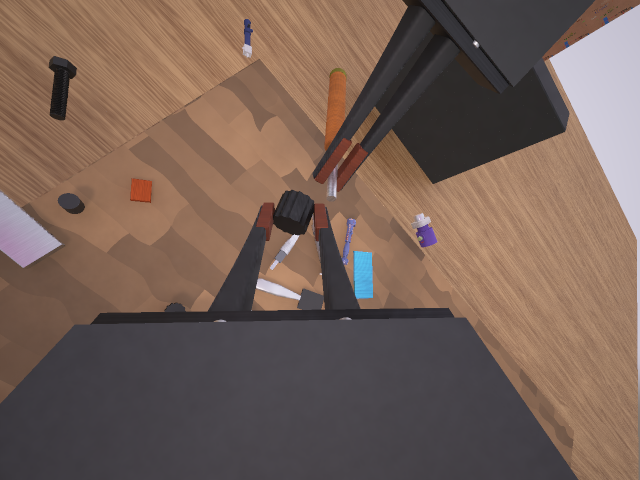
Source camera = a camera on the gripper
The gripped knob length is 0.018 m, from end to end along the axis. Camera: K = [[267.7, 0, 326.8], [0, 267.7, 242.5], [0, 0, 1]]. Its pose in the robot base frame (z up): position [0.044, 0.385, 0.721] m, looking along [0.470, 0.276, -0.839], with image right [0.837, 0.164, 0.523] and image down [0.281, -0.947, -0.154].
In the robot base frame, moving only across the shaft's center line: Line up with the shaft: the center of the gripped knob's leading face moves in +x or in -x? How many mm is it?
+x, 16.3 mm
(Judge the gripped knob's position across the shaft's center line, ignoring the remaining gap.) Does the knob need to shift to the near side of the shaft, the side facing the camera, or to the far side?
near
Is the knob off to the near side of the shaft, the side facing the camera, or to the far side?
far
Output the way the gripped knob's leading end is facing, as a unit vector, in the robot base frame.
[0.19, 0.98, -0.06]
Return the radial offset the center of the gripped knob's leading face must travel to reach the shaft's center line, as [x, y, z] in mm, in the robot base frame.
[16.3, 2.2, 10.6]
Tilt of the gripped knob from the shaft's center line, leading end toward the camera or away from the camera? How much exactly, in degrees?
toward, 2°
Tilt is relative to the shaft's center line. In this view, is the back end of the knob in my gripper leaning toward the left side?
Yes
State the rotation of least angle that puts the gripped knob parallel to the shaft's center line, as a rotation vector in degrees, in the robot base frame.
[-8, 2, 11]
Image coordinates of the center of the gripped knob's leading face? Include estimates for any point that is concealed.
(299,201)
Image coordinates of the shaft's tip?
(331,198)
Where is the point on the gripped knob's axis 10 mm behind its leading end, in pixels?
(293,214)
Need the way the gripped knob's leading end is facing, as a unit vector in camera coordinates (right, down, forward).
[0.29, -0.86, 0.41]
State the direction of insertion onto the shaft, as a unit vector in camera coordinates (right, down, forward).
[0.05, -0.90, 0.44]
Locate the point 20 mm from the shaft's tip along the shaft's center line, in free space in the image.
(329,227)
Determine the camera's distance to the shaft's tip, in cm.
16.6 cm
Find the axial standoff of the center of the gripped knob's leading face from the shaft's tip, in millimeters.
2.7 mm
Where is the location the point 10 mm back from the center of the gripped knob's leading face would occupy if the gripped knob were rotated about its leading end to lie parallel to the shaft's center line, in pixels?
(297,215)
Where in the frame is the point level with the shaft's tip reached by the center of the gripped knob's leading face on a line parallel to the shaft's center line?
(299,197)
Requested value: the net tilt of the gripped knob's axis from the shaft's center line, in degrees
14°
